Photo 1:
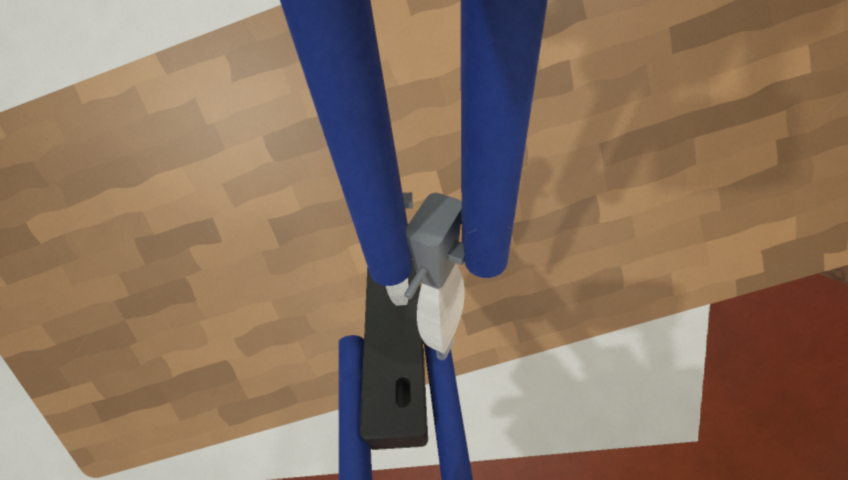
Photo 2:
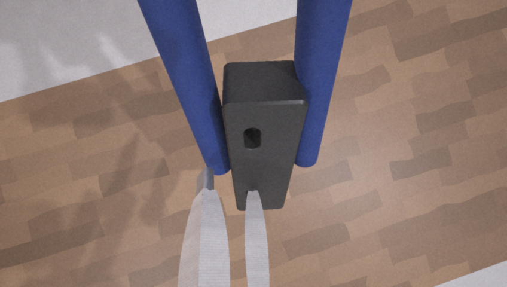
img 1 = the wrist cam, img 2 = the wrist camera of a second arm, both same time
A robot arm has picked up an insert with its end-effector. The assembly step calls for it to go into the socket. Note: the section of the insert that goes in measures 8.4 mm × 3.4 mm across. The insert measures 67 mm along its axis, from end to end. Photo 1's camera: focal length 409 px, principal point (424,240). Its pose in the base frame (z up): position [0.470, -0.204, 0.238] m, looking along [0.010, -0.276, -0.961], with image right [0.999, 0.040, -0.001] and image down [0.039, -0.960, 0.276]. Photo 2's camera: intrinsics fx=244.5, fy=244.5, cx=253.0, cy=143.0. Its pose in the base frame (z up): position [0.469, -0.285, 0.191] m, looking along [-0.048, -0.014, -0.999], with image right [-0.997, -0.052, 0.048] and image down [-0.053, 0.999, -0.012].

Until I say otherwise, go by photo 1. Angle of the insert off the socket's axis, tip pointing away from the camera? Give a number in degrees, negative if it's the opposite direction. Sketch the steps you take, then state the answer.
If it were straight, the insert would be seen about 23° from end-on
It's seen about 23° from end-on
Its rear end leans 23 - 23 = 0°
Answer: 0
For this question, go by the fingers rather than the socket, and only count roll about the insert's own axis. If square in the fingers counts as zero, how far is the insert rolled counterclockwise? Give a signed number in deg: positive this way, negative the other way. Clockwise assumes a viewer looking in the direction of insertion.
-30
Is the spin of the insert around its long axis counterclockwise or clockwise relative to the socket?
Clockwise
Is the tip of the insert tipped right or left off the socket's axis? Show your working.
Tip at (445,349)
50 mm back along its center line: (437,264)
If it were straight, that would be at (446,263)
The difference has a component of 8.1 px left
At about 4.22 px/mm, that's 8.1 / 4.22 = 1.9 mm
Its rear end leans asin(1.9 / 50) = 2° that way, so its tip points right
Answer: Right
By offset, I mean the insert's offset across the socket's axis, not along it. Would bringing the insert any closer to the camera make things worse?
No
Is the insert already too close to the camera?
No
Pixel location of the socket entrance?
(403,391)
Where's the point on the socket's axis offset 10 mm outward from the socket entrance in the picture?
(400,380)
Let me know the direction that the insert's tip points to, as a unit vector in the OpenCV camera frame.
[0.08, 0.61, 0.79]
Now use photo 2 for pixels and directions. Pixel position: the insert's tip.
(205,173)
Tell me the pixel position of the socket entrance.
(252,139)
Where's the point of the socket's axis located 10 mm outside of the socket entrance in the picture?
(254,171)
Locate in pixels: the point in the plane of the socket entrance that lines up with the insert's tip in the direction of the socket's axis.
(205,165)
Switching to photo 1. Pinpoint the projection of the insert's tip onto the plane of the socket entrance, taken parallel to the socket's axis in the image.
(445,352)
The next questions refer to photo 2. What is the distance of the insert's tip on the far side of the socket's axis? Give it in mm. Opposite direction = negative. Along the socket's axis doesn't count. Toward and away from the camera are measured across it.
13.4
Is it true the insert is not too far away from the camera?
No
